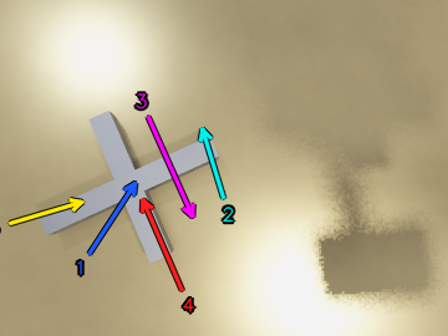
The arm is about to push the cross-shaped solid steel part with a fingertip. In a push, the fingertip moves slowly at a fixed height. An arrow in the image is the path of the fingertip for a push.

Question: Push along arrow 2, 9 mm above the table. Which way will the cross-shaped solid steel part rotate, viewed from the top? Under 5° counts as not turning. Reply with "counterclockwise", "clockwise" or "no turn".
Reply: counterclockwise

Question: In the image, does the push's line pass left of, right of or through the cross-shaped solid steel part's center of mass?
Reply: Right of it

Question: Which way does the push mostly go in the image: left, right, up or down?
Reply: up

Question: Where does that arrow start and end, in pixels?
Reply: From (223, 197) to (202, 129)
